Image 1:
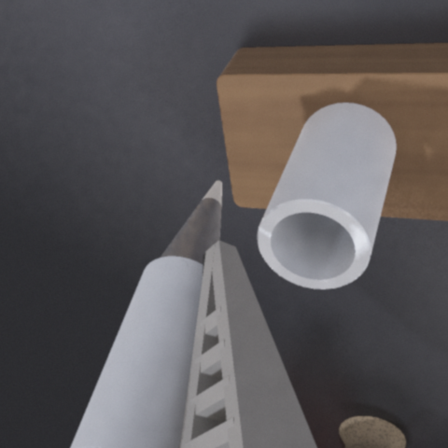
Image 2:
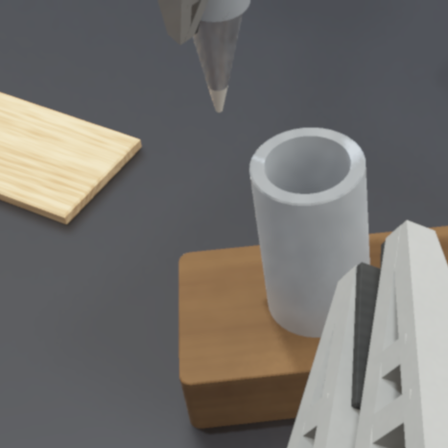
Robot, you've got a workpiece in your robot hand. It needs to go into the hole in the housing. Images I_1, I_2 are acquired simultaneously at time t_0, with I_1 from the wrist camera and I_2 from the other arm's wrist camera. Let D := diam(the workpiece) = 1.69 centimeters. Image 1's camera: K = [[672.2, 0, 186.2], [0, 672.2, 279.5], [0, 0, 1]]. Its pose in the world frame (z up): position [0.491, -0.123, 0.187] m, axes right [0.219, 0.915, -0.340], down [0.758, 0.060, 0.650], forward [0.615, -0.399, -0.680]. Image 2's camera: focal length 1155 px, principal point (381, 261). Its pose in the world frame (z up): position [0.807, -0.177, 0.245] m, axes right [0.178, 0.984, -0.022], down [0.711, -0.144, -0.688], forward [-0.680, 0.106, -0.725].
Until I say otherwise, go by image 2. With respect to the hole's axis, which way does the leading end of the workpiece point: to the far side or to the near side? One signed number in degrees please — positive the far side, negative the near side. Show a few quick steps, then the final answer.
If it were straight, the workpiece would be seen about 52° from end-on
It's seen about 47° from end-on
Its back end leans 52 - 47 = 5° to the near side, so its leading end points to the far side
Answer: 5
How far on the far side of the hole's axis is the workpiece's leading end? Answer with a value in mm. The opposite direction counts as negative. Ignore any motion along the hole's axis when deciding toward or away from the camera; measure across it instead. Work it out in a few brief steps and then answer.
Image 2: leading end at (219, 110), hole at (307, 164)
Image 1: leading end at (218, 183), hole at (312, 247)
Let g be the gap along the axis, d the offset away from image 2's camera, and s the offset to the right in image 2
s ≈ -20.1 mm
In image 2 it looks 15.5 mm out along the axis: 0.75 g + 0.66 d + 0.03 s = 15.5
In image 1 it looks -7.6 mm out along the axis: 0.65 g - 0.72 d - 0.25 s = -7.6
Solving: g = 3.4 mm, d = 20.6 mm
Answer: 20.6
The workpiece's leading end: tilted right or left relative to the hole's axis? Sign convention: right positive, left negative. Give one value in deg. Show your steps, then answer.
Leading end at (219, 110)
30 mm back along its center line: (214, 14)
If it were straight, that would be at (203, 9)
The difference has a component of 10.7 px right
At about 4.31 px/mm, that's 10.7 / 4.31 = 2.5 mm
Its back end leans asin(2.5 / 30) = 5° that way, so its leading end points left
Answer: -5
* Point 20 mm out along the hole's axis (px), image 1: (293, 301)
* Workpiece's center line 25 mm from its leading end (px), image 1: (193, 254)
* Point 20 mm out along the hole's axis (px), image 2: (301, 99)
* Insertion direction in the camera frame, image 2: [0.02, 0.69, 0.73]
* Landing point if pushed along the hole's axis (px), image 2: (220, 120)
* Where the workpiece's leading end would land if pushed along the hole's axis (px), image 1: (223, 175)
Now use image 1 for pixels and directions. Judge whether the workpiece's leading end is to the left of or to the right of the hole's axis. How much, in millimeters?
27.0 mm left
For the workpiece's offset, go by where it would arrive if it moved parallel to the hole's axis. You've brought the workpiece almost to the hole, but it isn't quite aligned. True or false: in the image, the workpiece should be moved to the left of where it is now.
False
